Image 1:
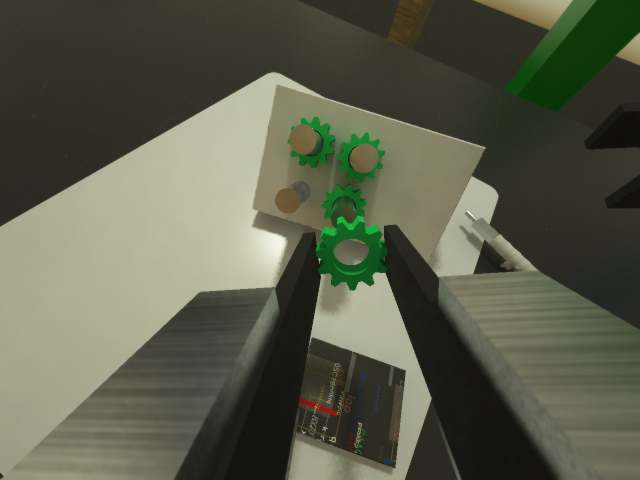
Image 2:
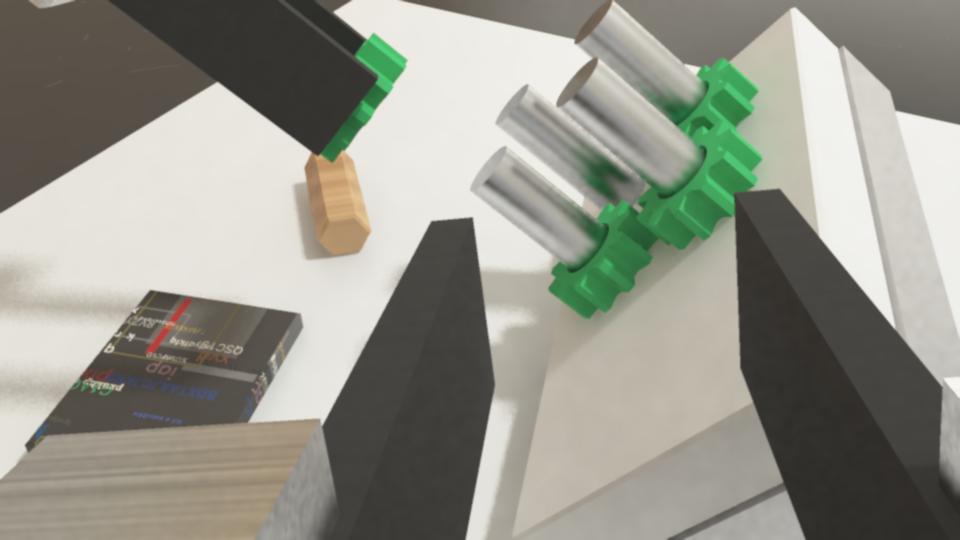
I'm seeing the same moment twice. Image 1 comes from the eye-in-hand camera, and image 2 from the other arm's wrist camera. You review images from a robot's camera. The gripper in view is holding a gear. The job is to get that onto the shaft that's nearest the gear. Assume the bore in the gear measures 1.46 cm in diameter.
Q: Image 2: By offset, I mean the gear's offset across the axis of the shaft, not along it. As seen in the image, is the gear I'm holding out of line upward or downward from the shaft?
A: downward
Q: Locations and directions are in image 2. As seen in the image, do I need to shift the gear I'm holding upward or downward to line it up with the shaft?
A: upward
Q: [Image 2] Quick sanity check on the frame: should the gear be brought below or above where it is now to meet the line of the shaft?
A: Above
